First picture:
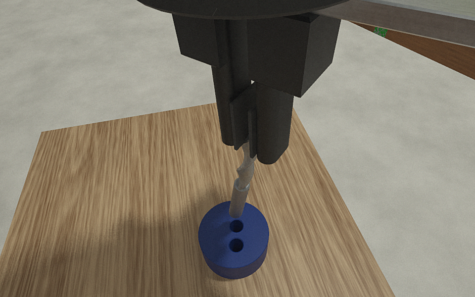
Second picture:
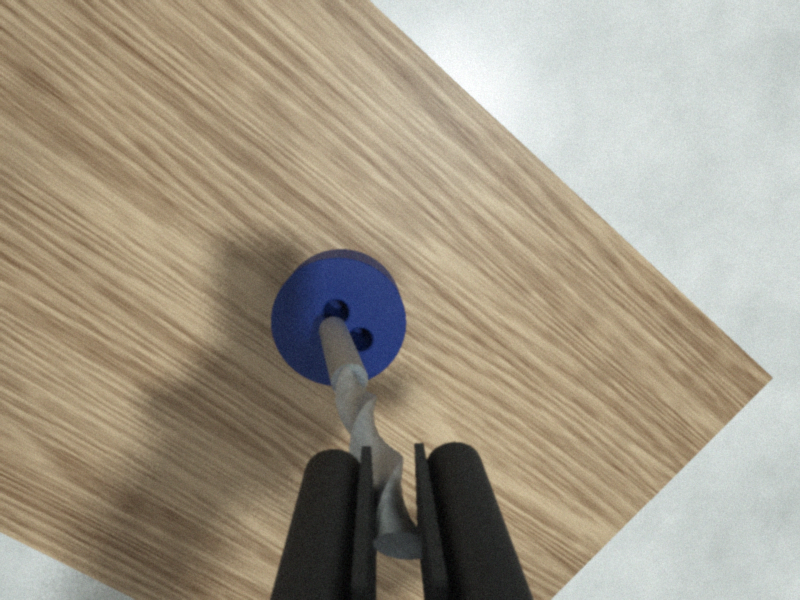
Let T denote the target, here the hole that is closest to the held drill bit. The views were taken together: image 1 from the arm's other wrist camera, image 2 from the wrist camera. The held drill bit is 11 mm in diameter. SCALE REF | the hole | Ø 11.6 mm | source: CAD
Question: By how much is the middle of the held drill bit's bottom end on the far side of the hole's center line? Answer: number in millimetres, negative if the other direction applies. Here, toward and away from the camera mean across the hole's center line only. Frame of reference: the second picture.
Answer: 0.0
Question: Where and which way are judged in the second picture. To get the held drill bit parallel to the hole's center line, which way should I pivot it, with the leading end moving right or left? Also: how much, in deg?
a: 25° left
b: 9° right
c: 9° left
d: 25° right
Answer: b
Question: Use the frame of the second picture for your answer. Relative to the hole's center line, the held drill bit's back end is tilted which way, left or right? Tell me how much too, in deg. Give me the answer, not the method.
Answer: 9° right
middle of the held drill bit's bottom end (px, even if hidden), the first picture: (235, 212)
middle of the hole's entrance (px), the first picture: (236, 225)
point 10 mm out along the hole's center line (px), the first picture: (236, 220)
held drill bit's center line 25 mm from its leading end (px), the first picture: (238, 199)
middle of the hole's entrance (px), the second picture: (336, 312)
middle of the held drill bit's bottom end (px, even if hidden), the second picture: (332, 329)
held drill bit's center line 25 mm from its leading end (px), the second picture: (339, 351)
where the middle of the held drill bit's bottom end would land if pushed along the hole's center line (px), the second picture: (336, 312)
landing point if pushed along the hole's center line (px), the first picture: (236, 225)
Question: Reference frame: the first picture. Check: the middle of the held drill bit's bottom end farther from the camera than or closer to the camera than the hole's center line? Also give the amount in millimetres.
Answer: 0.1 mm closer
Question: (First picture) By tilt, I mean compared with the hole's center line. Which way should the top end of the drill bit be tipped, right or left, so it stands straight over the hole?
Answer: It should be tipped left.
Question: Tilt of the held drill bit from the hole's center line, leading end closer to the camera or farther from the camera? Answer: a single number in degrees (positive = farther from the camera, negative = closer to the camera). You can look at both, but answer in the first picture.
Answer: 7
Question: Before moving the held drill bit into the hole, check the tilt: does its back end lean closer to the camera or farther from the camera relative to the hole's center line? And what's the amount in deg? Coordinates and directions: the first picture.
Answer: 7° closer
